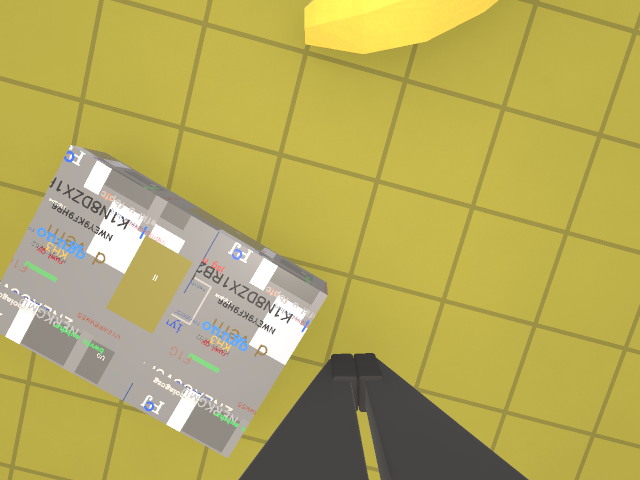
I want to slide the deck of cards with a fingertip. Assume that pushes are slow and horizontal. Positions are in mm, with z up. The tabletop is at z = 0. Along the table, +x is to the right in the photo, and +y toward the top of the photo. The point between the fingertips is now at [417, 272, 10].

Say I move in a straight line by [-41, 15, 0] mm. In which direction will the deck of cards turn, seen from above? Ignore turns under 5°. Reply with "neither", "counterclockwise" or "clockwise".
neither

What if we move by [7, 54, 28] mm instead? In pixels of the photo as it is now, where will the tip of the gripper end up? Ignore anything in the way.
[395, 212]

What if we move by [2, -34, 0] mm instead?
[357, 461]

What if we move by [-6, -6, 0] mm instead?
[334, 386]
